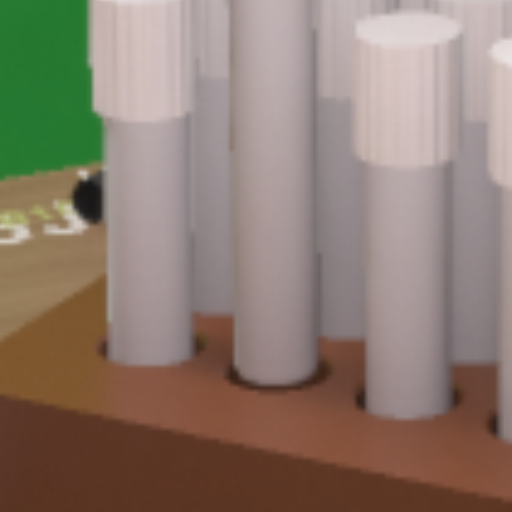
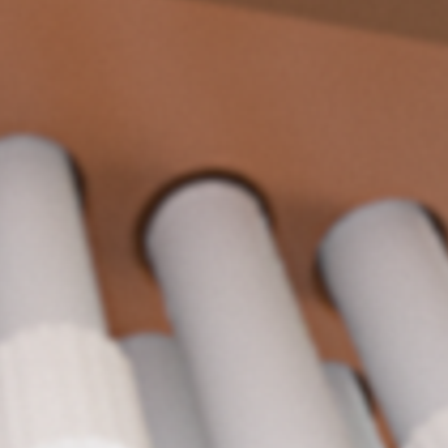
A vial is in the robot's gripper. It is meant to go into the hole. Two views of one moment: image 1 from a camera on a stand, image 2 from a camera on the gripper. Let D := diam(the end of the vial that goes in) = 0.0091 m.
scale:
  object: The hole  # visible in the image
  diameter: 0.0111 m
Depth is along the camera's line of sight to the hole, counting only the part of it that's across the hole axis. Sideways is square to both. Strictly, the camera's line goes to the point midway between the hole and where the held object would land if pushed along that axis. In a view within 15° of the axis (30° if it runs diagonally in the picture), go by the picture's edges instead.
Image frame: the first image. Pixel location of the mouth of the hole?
(278, 369)
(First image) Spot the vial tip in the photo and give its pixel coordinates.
(276, 369)
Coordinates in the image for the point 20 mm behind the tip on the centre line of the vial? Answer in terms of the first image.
(274, 194)
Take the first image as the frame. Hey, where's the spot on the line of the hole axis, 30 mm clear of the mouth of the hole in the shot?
(274, 104)
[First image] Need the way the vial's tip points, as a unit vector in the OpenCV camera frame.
[-0.02, 0.96, 0.26]
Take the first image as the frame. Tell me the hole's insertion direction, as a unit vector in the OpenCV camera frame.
[-0.02, 0.96, 0.26]
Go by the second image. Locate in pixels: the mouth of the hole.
(202, 234)
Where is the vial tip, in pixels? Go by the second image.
(203, 229)
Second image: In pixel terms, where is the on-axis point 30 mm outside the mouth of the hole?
(274, 447)
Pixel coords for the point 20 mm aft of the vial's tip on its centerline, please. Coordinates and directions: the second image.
(248, 362)
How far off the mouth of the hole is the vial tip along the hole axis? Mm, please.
0.2 mm
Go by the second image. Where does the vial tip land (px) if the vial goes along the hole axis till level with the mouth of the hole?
(203, 228)
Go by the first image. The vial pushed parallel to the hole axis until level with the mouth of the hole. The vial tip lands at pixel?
(276, 371)
